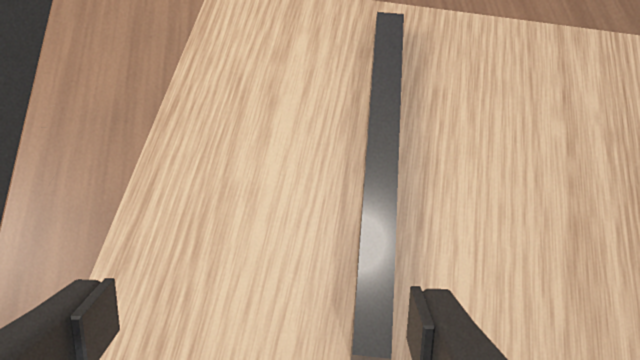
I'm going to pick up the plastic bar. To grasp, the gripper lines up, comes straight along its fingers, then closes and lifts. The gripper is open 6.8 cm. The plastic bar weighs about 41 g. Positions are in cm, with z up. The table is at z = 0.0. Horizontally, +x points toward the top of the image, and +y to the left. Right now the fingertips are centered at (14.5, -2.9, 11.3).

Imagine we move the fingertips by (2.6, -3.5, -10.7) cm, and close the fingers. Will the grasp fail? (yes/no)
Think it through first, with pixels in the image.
Open fingertips: (291, 308) and (443, 312)
Their height above the table: 0.6 cm
Way in: clear.
The fingers overlap it by 1.8 cm from their tips.
Width at the pads: 1.7 cm
Once gripped, the pads press on it head-on.
Weight: about 41 g
Center of mass: (381, 160)
The pads can hold that.
Answer: no
